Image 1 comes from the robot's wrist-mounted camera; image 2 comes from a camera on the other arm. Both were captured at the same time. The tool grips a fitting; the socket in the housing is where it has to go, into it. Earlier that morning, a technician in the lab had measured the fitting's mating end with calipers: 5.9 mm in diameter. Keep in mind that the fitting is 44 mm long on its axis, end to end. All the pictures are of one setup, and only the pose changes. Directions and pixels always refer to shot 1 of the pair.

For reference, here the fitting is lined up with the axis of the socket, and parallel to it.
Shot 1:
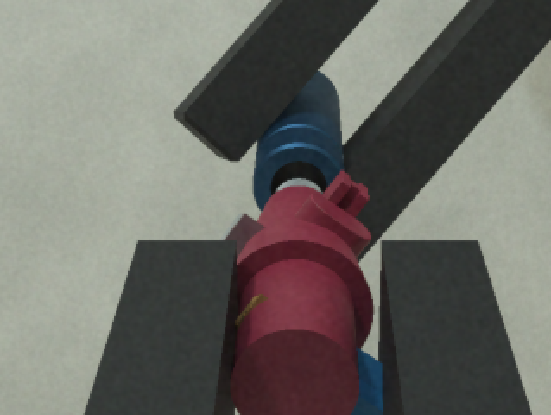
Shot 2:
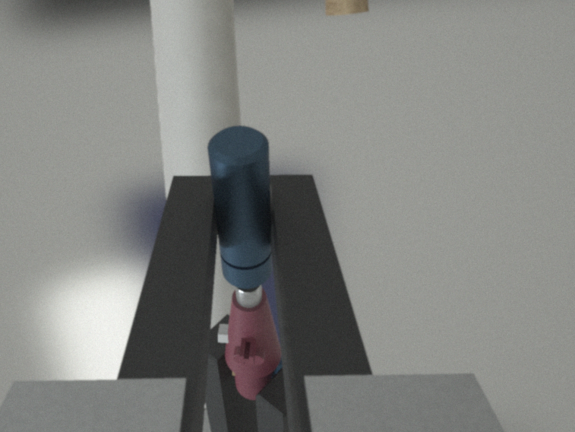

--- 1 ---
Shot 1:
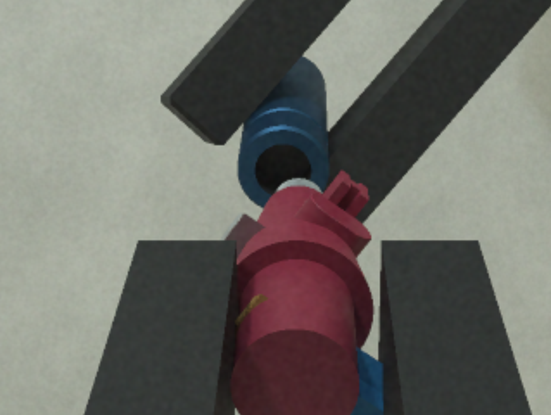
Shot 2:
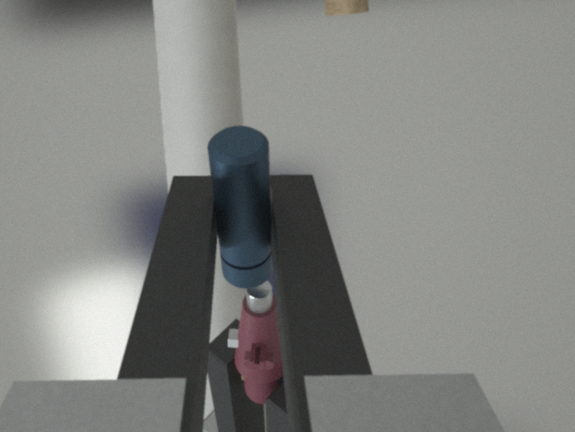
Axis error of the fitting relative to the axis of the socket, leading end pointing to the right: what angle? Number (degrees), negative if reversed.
0
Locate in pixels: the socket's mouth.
x=283, y=171
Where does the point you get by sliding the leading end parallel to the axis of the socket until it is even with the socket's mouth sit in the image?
x=299, y=182
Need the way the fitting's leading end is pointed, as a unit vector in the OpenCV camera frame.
[-0.03, -0.41, 0.91]

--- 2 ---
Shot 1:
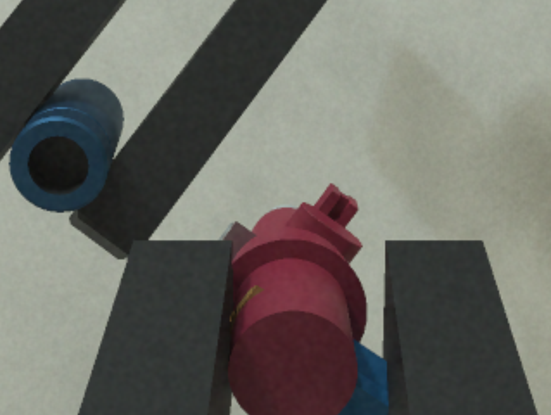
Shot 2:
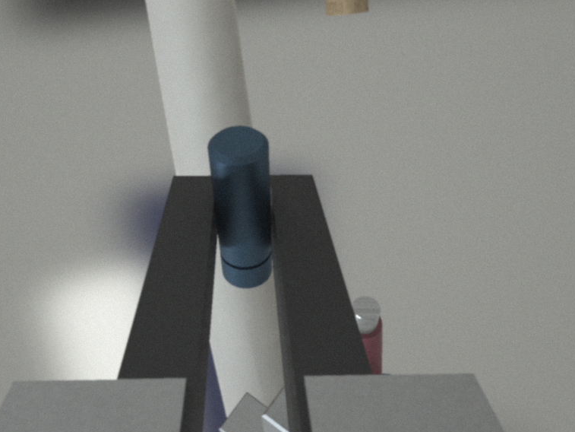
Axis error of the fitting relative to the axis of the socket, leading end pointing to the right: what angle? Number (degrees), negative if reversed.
3
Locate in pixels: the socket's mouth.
x=58, y=165
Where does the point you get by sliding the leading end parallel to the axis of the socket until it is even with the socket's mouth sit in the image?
x=285, y=225
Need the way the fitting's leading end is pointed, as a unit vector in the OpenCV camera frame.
[-0.06, -0.31, 0.95]

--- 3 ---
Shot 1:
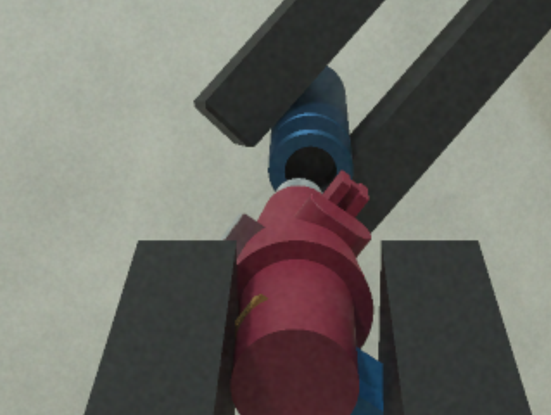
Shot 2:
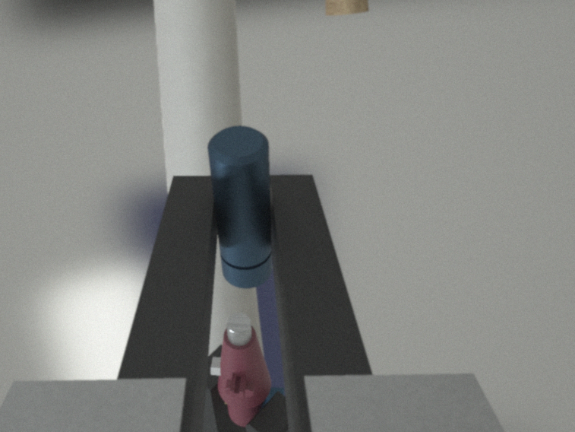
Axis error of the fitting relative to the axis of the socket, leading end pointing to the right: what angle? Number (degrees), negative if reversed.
0
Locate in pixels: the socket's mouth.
x=310, y=171
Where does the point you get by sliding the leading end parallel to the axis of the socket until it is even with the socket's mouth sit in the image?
x=299, y=150
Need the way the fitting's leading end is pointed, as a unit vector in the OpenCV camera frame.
[-0.03, -0.41, 0.91]
